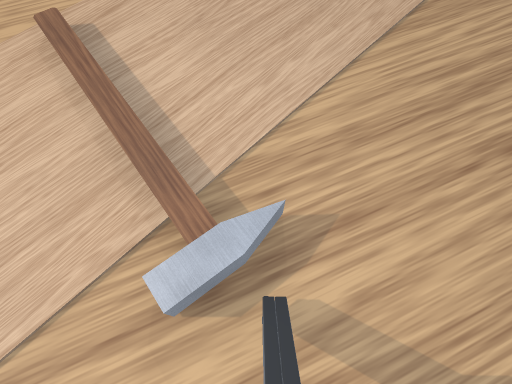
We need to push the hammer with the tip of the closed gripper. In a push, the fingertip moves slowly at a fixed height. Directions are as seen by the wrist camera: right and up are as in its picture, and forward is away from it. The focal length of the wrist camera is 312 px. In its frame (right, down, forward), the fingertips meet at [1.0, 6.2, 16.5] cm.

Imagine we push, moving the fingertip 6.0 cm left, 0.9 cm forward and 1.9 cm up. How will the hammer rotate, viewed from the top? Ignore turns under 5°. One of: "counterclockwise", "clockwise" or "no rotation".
clockwise

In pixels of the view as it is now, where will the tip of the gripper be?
[166, 268]

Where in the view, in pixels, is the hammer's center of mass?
[193, 229]

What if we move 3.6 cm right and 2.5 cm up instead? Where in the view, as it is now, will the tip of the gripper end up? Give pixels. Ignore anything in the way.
[341, 261]
